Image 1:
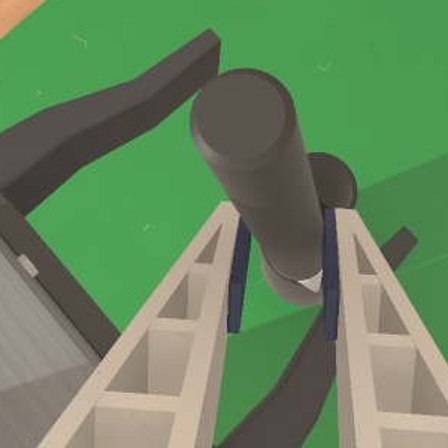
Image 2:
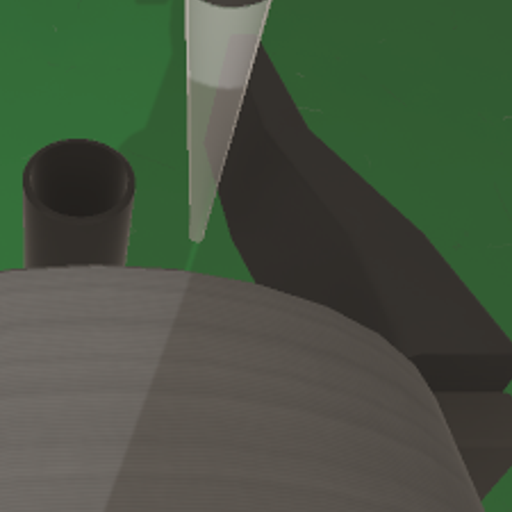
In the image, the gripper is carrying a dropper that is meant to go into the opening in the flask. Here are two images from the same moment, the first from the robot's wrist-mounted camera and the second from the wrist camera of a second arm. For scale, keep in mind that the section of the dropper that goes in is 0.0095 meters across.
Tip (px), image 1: (315, 287)
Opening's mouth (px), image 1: (318, 190)
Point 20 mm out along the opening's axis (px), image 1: (321, 170)
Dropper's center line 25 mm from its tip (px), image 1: (308, 271)
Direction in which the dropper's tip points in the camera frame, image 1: [0.12, 0.42, 0.90]
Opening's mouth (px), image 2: (78, 178)
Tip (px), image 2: (196, 237)
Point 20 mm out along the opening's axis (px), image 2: (83, 94)
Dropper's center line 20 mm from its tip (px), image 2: (206, 156)
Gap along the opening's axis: 6.2 mm
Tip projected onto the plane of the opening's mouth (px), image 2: (191, 260)
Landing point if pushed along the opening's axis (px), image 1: (314, 291)

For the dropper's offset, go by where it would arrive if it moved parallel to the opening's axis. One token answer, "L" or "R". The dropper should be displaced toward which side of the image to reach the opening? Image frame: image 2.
L

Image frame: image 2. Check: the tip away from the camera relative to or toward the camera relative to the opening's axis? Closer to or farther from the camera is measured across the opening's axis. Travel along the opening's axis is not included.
Toward

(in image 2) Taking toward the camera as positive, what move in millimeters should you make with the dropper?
-13.7 mm

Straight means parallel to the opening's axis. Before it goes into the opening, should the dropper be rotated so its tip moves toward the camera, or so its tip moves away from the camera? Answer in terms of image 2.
It should be rotated so its tip moves toward the camera.

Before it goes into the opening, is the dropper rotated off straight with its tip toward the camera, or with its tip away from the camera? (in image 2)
It's rotated with its tip away from the camera.

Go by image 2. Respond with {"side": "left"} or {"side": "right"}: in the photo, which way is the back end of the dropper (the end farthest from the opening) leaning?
{"side": "left"}

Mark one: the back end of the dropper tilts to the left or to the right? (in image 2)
left

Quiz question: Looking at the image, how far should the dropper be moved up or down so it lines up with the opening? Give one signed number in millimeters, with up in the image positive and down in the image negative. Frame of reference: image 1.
+24.0 mm

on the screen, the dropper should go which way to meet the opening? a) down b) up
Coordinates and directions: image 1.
b
